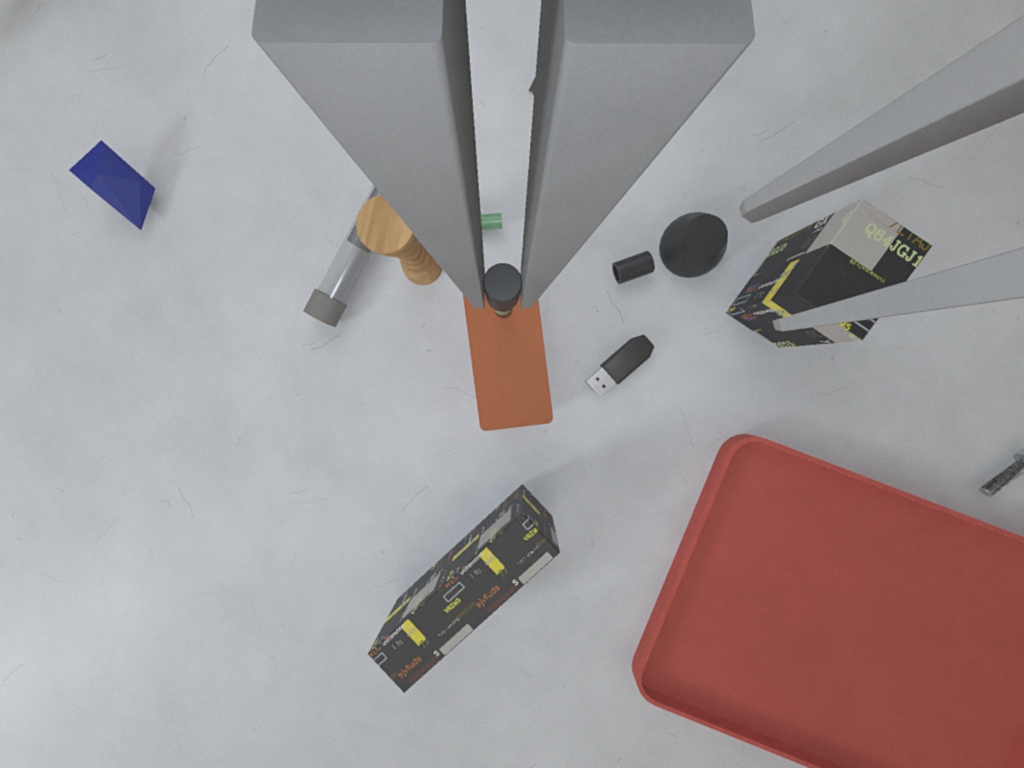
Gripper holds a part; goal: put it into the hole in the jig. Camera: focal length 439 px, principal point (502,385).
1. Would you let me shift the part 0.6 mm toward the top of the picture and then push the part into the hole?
No. That move goes the wrong way. Swing the part's top 3° to the left, pivoting on its leading end. Shift the part 0.6 mm toward the bottom of the picture. Then push it straight in.
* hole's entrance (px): (503,309)
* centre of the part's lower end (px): (502,305)
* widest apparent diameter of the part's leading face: 18 px
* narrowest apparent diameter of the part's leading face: 18 px
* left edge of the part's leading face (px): (493,305)
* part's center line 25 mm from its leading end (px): (502,296)
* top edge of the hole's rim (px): (503,300)
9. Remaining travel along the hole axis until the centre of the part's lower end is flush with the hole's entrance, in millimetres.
Can't tell exactly when looking along the axis: roughly 1 to 23 mm. A side view would help.
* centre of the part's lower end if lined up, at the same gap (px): (503,307)
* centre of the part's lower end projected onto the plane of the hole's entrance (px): (503,308)
